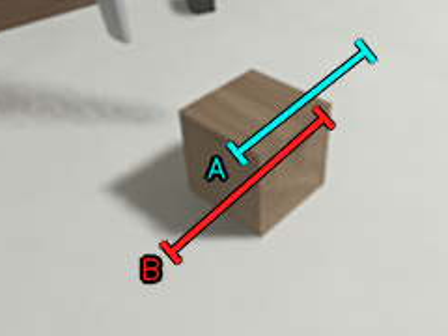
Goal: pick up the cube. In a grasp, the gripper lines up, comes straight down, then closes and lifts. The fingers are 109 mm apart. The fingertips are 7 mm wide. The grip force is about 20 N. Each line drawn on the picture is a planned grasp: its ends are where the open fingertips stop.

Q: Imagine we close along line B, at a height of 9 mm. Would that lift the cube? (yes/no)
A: yes
